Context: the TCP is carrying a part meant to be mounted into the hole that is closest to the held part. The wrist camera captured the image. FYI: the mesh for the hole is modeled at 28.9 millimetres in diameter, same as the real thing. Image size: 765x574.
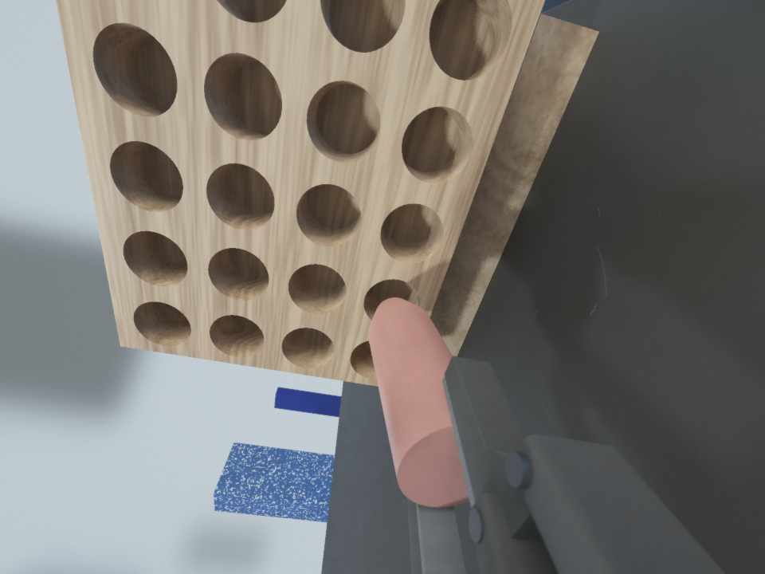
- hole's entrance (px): (391,304)
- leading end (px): (393,314)
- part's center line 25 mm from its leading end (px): (404,342)
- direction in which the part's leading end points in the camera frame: [-0.13, -0.38, 0.91]
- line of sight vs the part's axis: 29°
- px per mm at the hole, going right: 1.9
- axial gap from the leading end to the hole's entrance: 12 mm
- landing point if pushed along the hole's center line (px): (392,301)

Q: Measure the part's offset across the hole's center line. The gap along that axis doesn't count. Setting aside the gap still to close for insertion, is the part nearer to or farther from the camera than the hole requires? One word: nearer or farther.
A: nearer

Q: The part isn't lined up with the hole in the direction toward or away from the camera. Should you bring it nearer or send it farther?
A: Farther

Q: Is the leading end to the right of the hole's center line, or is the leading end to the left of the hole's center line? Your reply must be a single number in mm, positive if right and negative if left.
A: 0

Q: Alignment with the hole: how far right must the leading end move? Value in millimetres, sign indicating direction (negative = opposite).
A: 0

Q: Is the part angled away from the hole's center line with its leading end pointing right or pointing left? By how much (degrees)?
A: left, 8°

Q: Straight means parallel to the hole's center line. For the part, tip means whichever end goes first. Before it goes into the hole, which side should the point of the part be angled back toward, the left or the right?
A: It should be angled back toward the right.

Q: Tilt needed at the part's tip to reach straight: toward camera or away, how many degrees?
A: Toward, 6°

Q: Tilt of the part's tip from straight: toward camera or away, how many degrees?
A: Away, 6°
